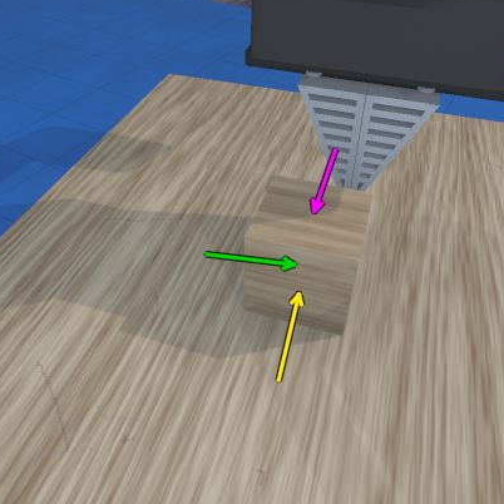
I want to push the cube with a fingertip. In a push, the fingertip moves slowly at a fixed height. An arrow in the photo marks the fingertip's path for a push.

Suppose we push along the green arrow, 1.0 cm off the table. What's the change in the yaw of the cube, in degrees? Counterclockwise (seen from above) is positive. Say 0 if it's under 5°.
0

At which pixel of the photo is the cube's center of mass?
(307, 252)

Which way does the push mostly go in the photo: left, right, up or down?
right

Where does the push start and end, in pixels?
From (206, 254) to (293, 264)
